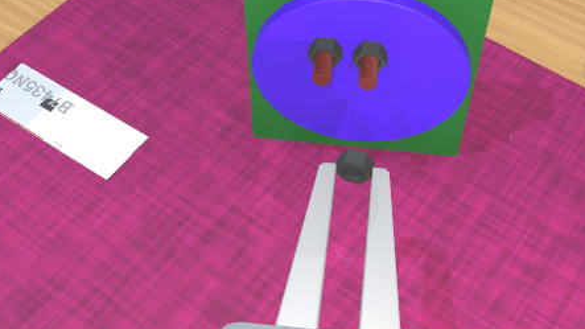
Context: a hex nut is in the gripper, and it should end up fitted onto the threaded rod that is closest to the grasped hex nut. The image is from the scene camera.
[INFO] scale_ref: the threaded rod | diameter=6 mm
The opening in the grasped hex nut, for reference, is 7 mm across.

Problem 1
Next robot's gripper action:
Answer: Swing the hex nut's rear end 8 degrees right, pivoting on its leading end. Move the hex nut 1.0 mm right and 2.3 mm farther from the camera. Then slide it straight on.

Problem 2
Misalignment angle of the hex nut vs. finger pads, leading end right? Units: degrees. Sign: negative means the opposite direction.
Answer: 8

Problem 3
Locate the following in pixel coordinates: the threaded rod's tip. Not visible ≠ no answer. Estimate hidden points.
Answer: [367, 84]

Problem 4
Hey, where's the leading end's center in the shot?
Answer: [357, 159]

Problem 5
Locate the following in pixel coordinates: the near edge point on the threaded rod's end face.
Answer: [368, 78]

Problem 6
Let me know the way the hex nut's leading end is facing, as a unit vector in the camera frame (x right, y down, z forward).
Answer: [0.24, -0.76, 0.60]

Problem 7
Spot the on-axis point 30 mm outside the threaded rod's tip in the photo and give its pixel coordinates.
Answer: [360, 162]

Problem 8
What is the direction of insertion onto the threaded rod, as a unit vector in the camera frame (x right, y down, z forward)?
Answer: [0.10, -0.78, 0.62]

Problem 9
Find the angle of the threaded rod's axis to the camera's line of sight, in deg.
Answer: 50

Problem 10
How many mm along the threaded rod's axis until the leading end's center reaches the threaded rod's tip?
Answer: 30.5 mm

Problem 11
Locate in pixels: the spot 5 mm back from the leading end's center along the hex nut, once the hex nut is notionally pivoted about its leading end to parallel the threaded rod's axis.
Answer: [355, 173]

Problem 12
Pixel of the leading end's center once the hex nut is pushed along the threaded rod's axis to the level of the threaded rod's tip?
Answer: [364, 79]

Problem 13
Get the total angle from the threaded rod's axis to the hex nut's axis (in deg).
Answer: 8
